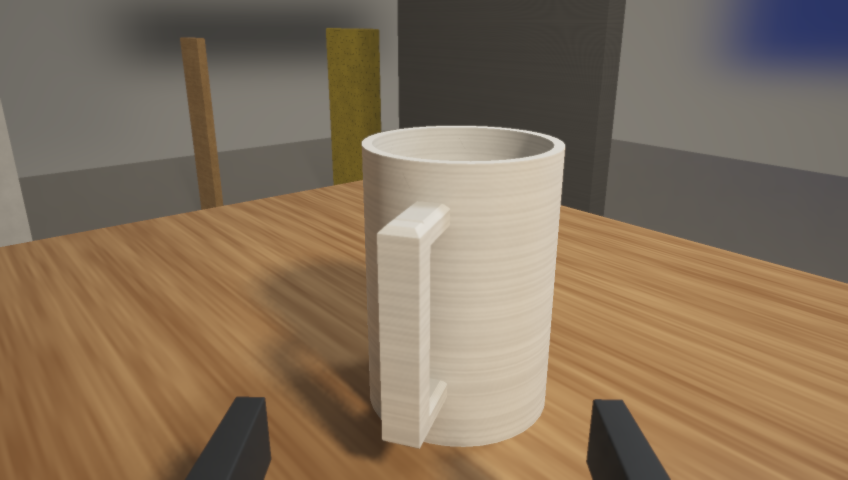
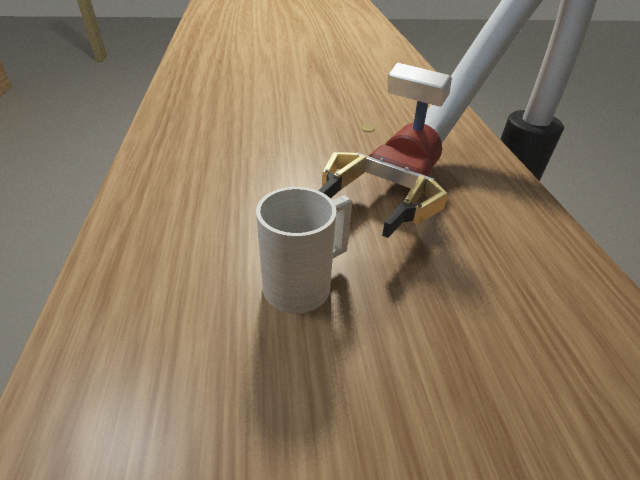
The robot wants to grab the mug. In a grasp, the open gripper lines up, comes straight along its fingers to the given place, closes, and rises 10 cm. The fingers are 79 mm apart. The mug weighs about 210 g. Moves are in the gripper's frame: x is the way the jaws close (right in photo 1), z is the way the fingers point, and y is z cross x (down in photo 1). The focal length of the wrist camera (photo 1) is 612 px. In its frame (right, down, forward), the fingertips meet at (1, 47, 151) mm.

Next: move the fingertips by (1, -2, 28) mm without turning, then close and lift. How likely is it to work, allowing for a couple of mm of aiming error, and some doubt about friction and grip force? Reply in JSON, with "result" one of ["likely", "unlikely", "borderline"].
{"result": "borderline"}

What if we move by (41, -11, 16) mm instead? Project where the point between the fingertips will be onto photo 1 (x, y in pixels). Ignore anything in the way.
(584, 358)

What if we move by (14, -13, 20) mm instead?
(482, 344)

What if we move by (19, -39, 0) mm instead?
(514, 286)

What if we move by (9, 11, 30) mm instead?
(459, 398)
